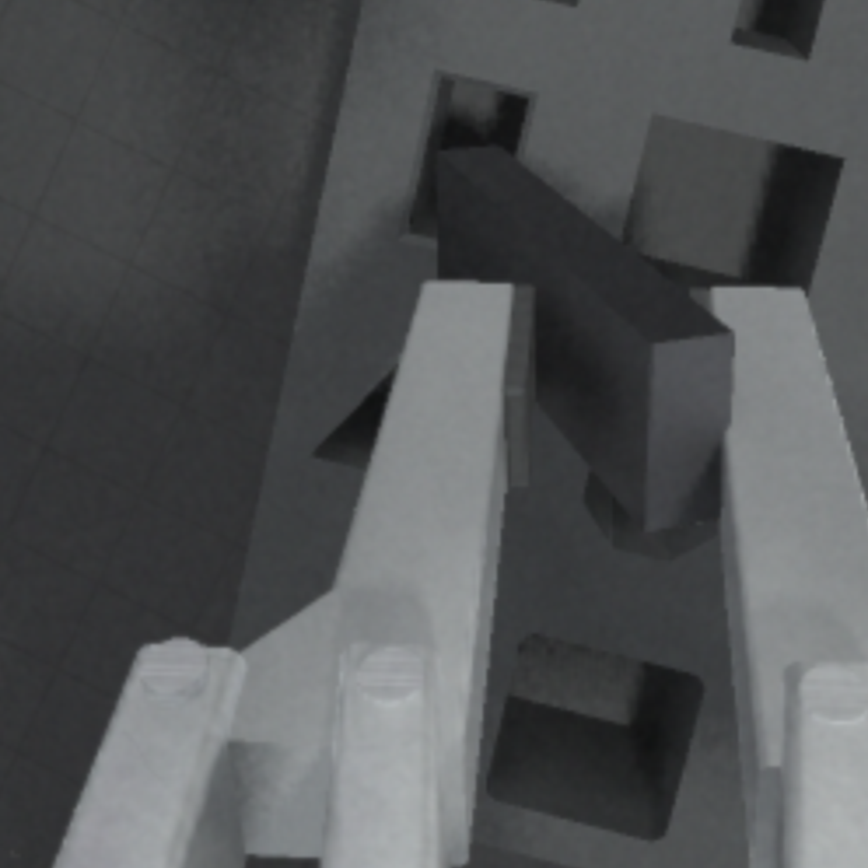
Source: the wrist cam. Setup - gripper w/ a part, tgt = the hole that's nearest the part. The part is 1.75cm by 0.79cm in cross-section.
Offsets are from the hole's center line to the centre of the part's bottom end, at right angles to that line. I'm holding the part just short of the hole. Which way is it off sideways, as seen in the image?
Right.
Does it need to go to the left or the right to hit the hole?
left
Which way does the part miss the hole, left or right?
right
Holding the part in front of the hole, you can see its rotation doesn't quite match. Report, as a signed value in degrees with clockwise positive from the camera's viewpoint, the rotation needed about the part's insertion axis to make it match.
+13 degrees
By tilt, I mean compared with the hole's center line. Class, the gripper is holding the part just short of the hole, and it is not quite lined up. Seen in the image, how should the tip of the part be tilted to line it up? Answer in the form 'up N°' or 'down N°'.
down 5°
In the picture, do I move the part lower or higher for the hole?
Move it higher in the picture.
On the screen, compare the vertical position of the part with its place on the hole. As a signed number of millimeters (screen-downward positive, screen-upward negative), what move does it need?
-4.0 mm
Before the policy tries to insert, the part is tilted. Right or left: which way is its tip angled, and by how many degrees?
Left, 24 degrees
